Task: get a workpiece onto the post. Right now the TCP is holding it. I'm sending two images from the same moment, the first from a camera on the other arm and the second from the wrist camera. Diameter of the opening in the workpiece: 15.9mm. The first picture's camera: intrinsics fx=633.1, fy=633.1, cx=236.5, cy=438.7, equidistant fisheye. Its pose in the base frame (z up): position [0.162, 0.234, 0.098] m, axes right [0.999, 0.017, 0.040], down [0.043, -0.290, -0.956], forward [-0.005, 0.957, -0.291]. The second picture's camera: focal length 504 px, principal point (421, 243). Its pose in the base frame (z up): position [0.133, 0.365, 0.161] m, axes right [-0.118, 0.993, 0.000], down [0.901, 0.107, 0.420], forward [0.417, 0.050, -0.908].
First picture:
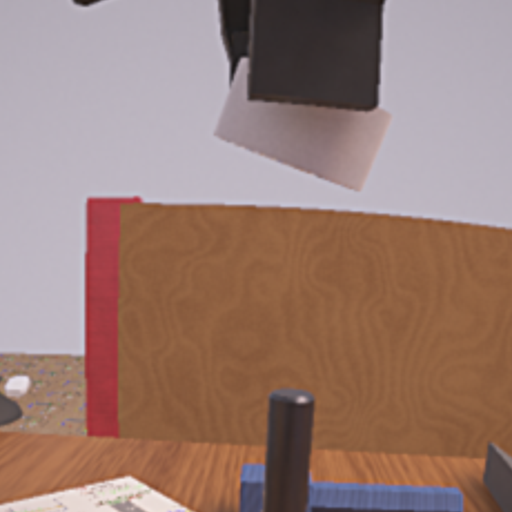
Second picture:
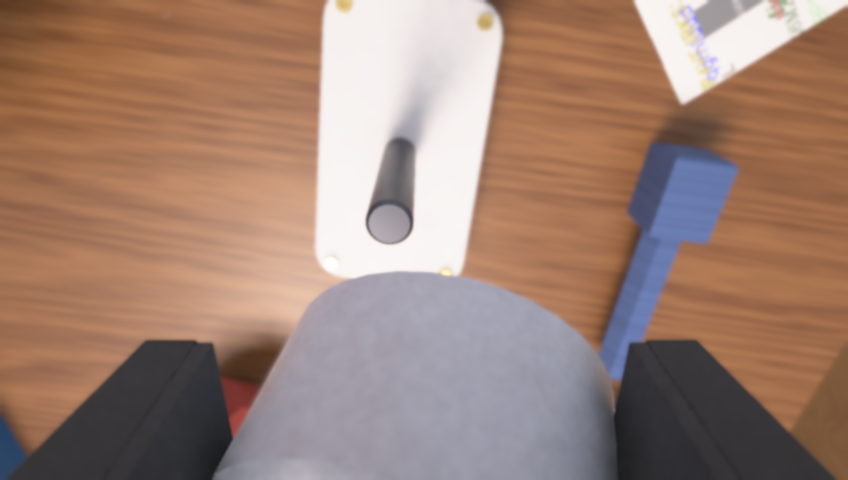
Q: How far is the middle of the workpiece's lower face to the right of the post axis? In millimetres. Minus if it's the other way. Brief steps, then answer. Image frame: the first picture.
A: Leading end at (287, 161), post at (292, 392)
Gap along the axis ≈ 49.2 mm
Pushed straight on, it lands at (276, 383)
Its miss has a component of 15.9 px to the left
Scale that way ≈ 4.62 px/mm
Offset = 15.9 / 4.62 = 3.4 mm
Answer: -3.4

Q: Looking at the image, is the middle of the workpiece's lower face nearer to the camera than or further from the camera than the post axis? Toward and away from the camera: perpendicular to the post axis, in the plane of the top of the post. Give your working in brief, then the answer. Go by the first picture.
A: The first picture: leading end at (287, 161), post at (292, 392)
The second picture: leading end at (445, 383), post at (389, 224)
Let g be the gap along the axis, d the offset away from the first picture's camera, and s the offset to the right in the first picture
s ≈ -3.4 mm
In the first picture it looks 49.8 mm out along the axis: 0.98 g + 0.22 d = 49.8
In the second picture it looks 8.5 mm across the axis (right is positive): 1.0 d - 0.02 s = 8.5
Solving: g = 48.9 mm, d = 8.4 mm
Answer: further

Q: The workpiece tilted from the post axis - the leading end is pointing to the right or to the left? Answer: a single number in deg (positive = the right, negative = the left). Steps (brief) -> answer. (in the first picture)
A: Leading end at (287, 161)
10 mm back along its center line: (304, 119)
If it were straight, that would be at (289, 117)
The difference has a component of 15.1 px to the right
At about 4.7 px/mm, that's 15.1 / 4.7 = 3.2 mm
Its back end leans asin(3.2 / 10) = 19° that way, so its leading end points to the left
Answer: -19

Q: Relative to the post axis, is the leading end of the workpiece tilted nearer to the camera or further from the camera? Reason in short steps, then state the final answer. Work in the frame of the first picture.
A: If it were straight, the workpiece would be seen about 98° from end-on
It's seen about 87° from end-on
Its back end leans 98 - 87 = 11° nearer to the camera, so its leading end points further from the camera
Answer: further
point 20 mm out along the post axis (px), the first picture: (297, 297)
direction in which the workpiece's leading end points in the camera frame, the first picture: [-0.34, 0.82, 0.47]
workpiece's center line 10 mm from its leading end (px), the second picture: (423, 474)
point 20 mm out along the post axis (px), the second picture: (382, 271)
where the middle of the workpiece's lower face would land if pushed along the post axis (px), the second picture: (434, 215)
